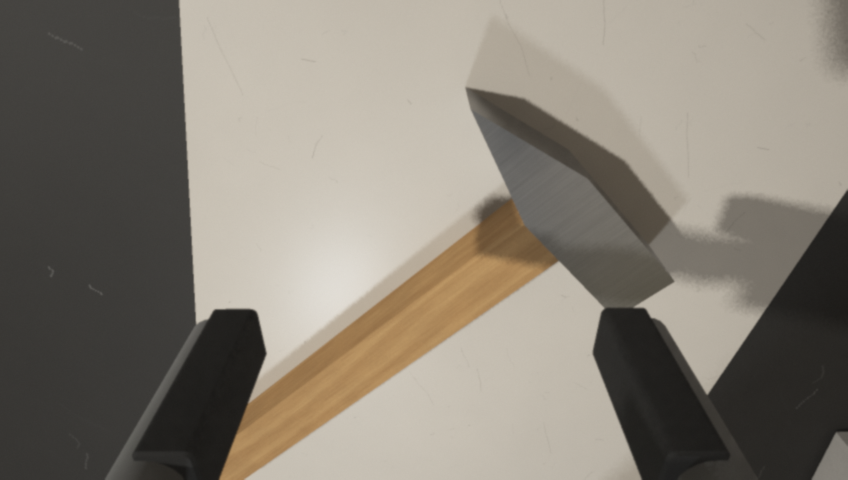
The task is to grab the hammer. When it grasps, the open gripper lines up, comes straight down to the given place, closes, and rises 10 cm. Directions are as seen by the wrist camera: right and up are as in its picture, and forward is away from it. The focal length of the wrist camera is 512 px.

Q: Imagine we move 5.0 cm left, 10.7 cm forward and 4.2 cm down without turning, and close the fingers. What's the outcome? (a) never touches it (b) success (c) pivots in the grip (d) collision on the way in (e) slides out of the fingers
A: c

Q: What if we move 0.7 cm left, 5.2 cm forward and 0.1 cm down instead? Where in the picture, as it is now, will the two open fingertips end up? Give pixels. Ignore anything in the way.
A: (292, 306) and (516, 305)

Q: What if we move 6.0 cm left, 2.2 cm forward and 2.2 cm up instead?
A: (52, 229) and (327, 228)

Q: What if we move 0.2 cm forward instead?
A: (265, 331) and (593, 330)

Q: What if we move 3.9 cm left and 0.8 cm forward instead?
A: (104, 325) and (412, 324)

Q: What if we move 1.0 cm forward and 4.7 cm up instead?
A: (277, 120) and (580, 118)

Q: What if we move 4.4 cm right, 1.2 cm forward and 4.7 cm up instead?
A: (464, 121) and (765, 119)

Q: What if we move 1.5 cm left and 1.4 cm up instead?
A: (189, 264) and (522, 263)

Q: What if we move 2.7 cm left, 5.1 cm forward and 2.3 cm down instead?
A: (227, 376) and (452, 376)
